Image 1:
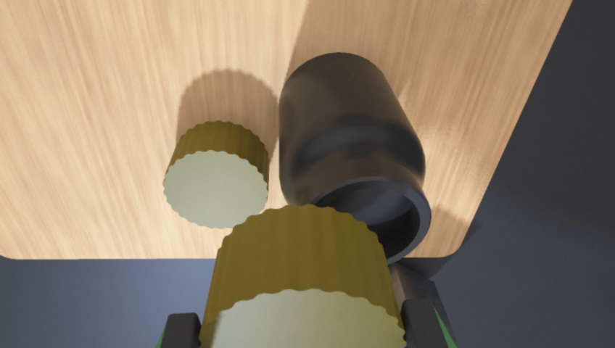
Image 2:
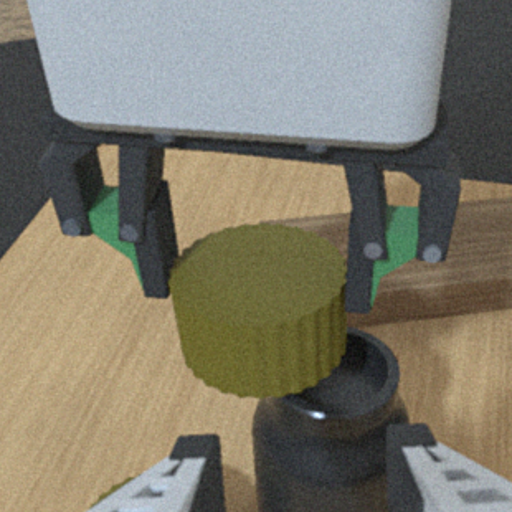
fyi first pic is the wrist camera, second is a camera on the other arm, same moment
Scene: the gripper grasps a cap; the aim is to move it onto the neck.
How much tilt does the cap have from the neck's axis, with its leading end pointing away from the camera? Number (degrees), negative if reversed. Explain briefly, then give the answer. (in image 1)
If it were straight, the cap would be seen about 52° from end-on
It's seen about 50° from end-on
Its back end leans 52 - 50 = 2° closer to the camera, so its leading end points farther from the camera
=> 2
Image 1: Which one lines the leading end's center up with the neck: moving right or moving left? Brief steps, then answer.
Leading end at [300, 267], neck at [365, 230]
Gap along the axis ≈ 11.1 mm
Pushed straight on, it lands at [299, 239]
Its miss has a component of 67.0 px left
Scale that way ≈ 3.15 px/mm
Offset = 67.0 / 3.15 = 21.3 mm
=> Right
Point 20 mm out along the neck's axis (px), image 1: [378, 283]
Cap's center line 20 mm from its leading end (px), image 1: [302, 330]
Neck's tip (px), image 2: [333, 367]
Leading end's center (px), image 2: [264, 341]
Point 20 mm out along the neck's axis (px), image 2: [335, 318]
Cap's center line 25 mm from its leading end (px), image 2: [258, 273]
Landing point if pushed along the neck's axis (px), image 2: [266, 367]
